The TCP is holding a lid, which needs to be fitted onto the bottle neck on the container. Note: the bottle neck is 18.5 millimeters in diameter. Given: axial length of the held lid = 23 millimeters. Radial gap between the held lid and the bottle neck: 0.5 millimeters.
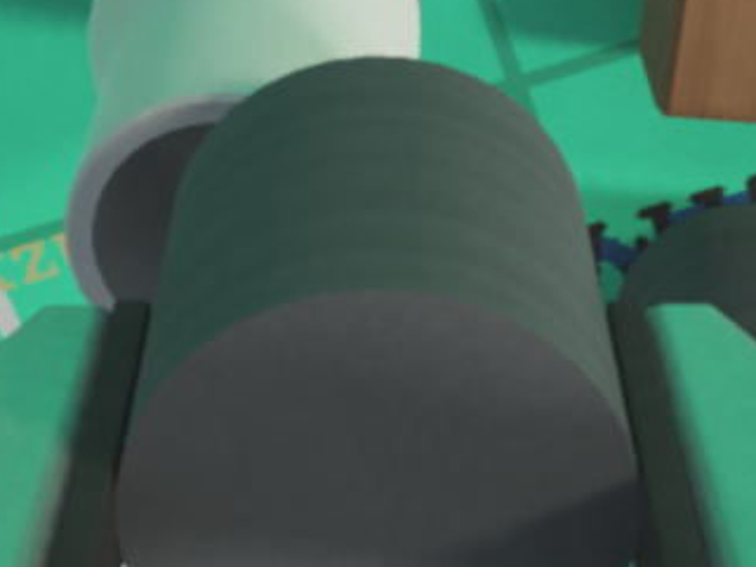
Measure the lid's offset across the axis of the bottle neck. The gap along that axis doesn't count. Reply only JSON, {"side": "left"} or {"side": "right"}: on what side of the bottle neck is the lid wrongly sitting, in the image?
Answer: {"side": "right"}
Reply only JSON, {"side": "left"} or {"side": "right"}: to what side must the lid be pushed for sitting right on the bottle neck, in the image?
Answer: {"side": "left"}
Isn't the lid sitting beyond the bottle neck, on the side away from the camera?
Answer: No
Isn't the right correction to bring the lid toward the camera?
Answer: No
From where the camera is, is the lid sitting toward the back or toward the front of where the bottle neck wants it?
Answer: front
